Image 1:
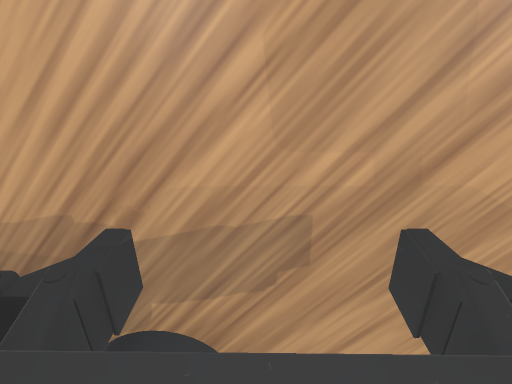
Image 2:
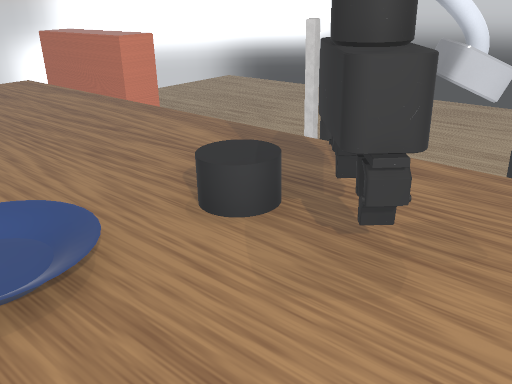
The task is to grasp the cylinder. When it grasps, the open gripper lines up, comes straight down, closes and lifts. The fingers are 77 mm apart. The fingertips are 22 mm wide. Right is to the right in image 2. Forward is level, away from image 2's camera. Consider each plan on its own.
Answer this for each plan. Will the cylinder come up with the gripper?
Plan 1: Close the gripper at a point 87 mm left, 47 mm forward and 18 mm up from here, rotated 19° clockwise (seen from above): Yes.
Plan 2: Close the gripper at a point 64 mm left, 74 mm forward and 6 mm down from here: No.
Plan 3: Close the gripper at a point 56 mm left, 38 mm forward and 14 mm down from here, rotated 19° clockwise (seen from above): No.
